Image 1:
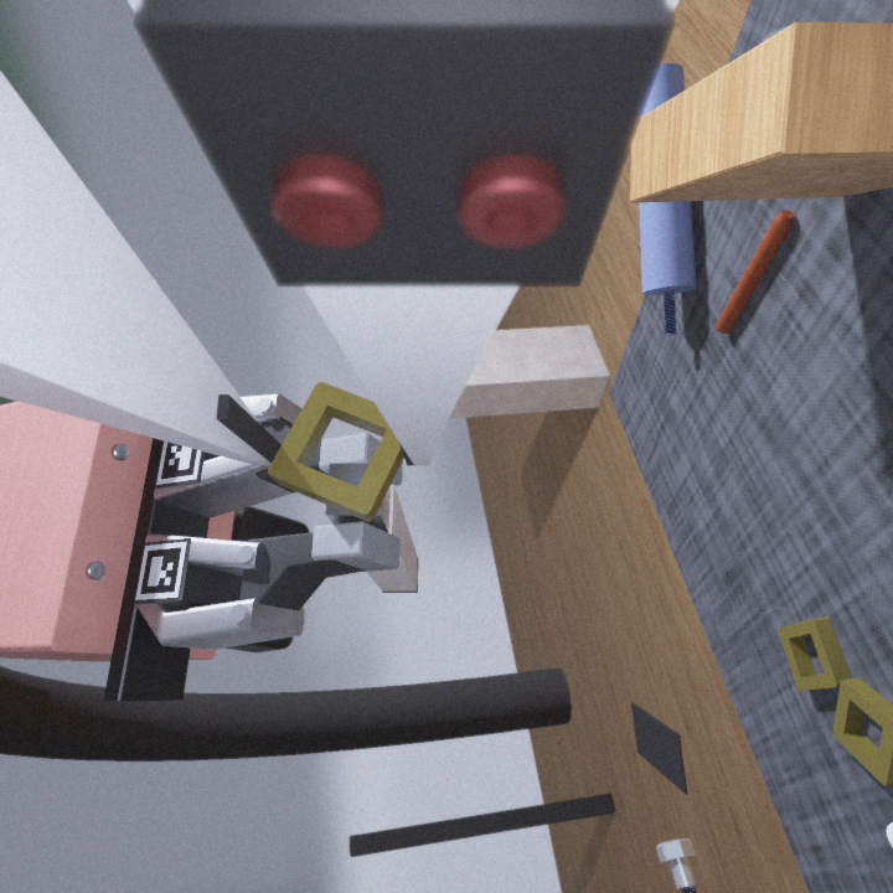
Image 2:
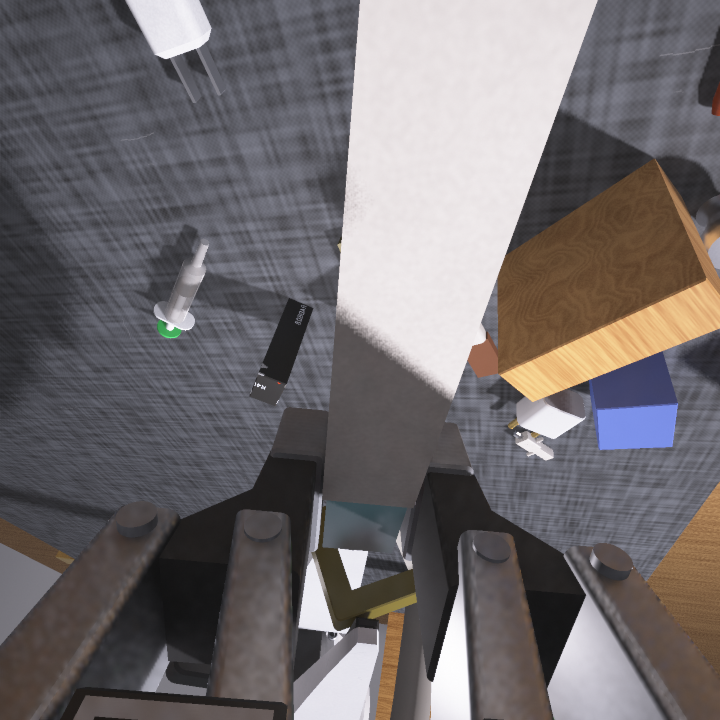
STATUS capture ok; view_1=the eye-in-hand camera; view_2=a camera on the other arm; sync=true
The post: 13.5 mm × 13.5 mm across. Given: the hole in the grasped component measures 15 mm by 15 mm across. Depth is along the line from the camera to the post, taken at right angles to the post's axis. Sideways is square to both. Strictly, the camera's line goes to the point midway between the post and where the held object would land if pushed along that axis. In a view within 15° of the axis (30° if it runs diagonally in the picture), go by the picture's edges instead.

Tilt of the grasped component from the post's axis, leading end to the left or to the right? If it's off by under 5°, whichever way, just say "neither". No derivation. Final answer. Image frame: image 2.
neither
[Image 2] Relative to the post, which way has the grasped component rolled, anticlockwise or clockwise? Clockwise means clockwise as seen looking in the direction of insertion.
clockwise
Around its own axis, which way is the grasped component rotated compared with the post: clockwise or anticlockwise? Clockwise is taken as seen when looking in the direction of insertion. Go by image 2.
clockwise
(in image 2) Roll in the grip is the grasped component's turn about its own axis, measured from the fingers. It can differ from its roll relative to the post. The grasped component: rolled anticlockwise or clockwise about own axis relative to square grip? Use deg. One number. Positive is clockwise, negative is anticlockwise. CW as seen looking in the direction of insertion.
+22.9
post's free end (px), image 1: (354, 488)
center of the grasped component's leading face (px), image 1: (347, 456)
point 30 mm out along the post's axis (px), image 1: (331, 444)
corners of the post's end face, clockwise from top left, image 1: (329, 463), (382, 463), (380, 515), (325, 515)
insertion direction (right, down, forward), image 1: [0.00, 0.35, 0.94]
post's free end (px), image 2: (358, 517)
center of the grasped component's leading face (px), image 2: (372, 545)
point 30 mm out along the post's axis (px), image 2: (347, 574)
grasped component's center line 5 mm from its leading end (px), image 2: (370, 554)
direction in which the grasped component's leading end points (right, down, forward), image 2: [0.08, -0.70, -0.71]
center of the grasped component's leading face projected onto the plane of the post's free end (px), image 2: (379, 519)
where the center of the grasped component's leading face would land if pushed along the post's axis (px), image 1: (355, 472)
